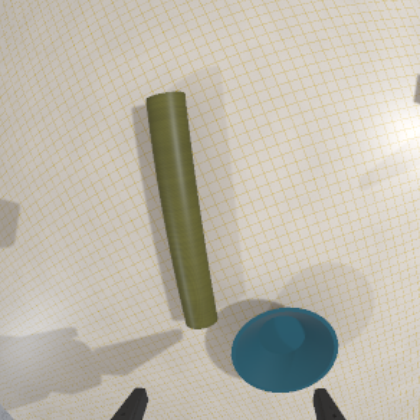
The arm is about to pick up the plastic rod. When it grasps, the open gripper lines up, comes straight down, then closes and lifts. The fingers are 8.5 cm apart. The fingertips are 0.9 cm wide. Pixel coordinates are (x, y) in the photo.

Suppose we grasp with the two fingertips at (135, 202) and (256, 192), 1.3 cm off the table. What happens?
It's held firmly, and lifts cleanly.
